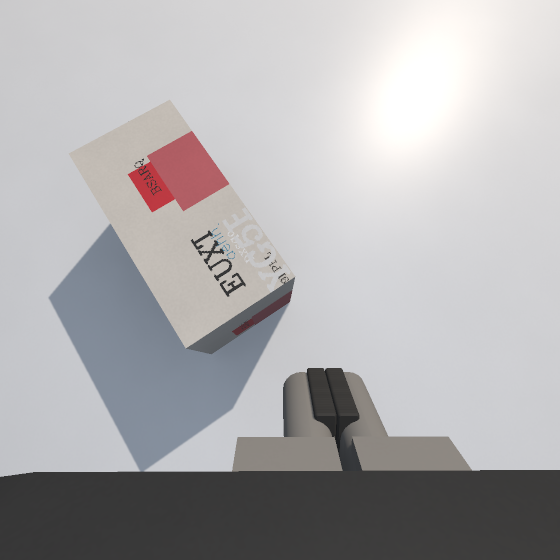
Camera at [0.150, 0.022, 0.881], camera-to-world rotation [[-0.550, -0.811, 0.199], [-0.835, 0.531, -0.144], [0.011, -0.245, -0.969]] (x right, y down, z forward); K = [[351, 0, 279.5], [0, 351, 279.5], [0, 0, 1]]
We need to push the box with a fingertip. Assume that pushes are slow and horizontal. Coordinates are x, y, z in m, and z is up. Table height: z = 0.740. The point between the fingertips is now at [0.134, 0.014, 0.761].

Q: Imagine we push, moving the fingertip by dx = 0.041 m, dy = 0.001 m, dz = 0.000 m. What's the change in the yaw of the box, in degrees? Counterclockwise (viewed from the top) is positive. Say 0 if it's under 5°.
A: 0

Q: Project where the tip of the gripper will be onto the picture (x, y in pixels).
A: [252, 293]

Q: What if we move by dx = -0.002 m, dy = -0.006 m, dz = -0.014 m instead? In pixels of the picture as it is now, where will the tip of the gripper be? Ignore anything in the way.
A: [334, 388]

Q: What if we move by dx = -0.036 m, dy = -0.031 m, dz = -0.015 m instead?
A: [446, 430]

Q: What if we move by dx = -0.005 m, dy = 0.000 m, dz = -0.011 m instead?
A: [327, 405]
